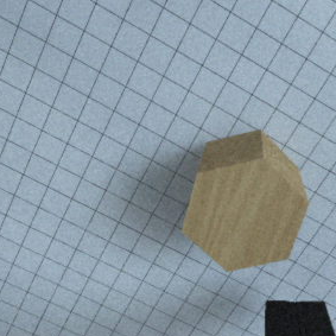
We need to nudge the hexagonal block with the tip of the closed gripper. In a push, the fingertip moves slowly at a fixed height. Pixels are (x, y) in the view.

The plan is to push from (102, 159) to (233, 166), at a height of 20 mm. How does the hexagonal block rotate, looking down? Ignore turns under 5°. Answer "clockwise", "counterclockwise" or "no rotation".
clockwise

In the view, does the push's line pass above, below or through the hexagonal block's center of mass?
Above it

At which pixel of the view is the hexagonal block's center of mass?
(244, 197)

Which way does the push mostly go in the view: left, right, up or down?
right
